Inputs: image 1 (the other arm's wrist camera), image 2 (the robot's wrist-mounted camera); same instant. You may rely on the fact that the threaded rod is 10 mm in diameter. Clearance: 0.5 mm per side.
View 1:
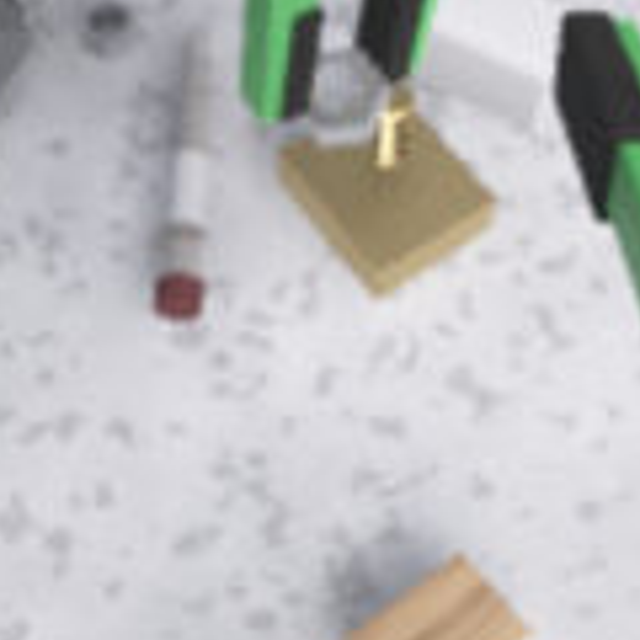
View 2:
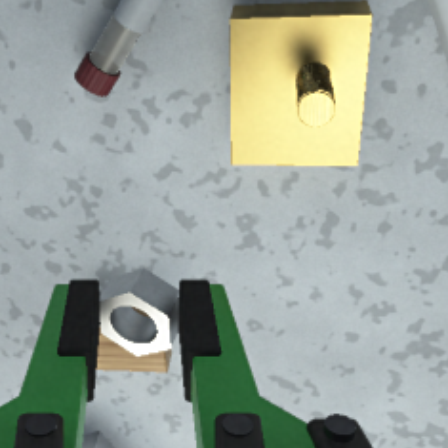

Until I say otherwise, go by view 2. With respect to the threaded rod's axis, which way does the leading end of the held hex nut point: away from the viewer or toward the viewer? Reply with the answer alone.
toward

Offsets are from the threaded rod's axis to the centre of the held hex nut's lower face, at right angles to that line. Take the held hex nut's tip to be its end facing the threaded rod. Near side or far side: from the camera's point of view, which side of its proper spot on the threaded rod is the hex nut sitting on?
Far side

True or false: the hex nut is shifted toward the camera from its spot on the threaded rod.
False

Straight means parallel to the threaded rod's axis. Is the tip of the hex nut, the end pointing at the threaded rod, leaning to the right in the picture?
Yes

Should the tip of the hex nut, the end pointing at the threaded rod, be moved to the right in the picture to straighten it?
No

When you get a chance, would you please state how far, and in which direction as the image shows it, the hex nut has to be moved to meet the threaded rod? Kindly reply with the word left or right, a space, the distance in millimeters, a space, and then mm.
right 33.4 mm

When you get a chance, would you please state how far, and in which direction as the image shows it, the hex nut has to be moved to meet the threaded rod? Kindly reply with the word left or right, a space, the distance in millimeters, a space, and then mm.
right 33.4 mm
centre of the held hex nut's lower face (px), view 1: x=341, y=107
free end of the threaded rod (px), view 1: x=396, y=97
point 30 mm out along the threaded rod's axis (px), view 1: x=405, y=19
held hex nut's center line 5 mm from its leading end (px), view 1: x=339, y=95
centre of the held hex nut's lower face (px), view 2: x=147, y=299
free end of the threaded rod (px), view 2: x=316, y=109
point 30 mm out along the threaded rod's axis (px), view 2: x=320, y=160
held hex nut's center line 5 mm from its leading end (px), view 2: x=139, y=314
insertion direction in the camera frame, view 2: [0.18, -0.53, 0.83]
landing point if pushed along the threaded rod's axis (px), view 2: x=178, y=190
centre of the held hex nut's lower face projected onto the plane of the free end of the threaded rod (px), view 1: x=331, y=239

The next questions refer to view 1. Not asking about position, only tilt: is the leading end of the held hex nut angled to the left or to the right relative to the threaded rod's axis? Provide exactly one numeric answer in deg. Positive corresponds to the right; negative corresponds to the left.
5
